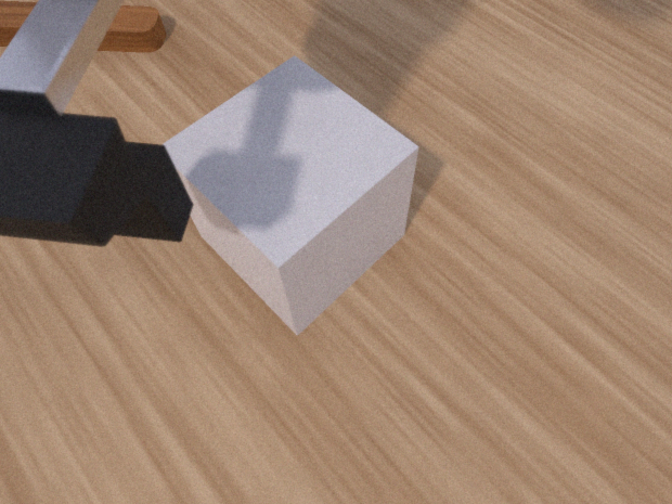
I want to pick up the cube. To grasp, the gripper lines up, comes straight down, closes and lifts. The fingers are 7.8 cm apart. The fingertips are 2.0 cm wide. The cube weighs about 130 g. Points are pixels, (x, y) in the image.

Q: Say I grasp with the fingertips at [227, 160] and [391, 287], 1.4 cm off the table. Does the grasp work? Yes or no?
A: Yes
